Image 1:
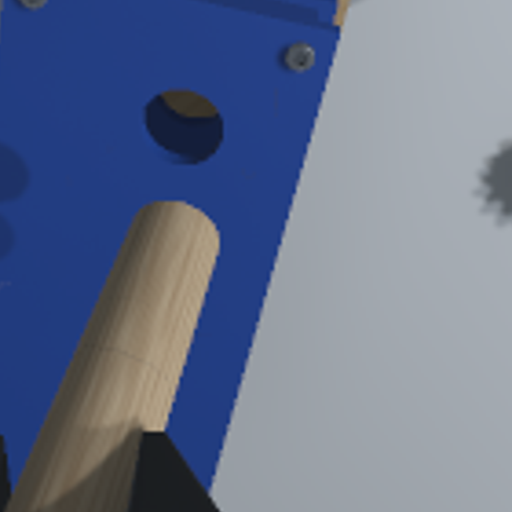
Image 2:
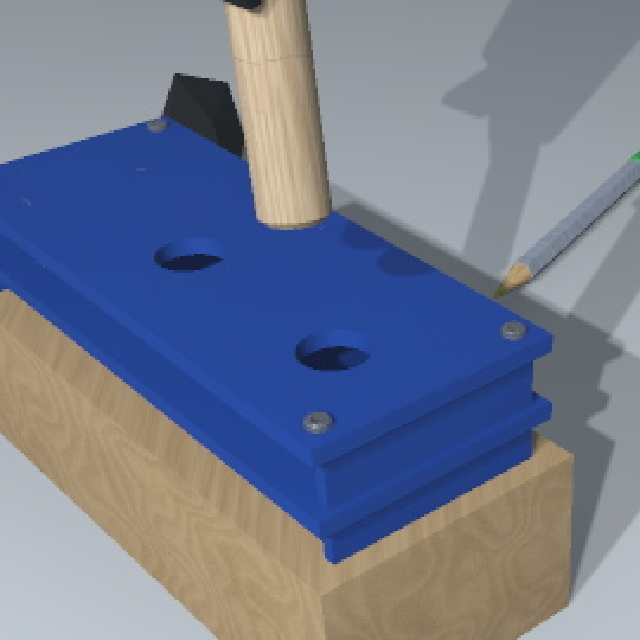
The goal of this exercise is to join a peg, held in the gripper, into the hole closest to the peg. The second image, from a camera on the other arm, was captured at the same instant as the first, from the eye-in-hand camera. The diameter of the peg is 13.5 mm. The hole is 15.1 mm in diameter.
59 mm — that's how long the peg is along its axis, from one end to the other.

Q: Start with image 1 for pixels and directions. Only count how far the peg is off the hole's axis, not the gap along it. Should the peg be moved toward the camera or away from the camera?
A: toward the camera
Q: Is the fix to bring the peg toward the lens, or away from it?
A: Toward the lens, 2.2 mm.
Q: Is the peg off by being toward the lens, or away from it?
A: Away from the lens, 2.2 mm.
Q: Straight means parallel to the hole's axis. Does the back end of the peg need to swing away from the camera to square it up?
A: No
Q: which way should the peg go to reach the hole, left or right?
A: left
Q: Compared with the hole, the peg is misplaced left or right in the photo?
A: Right
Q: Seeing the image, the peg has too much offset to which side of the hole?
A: The right
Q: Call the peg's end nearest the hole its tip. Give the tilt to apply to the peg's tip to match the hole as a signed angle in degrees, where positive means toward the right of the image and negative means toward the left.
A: -3.3°
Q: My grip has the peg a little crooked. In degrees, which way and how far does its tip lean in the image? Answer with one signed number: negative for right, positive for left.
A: -3.3°
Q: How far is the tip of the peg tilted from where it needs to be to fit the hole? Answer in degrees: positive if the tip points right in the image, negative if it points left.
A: +3.3°
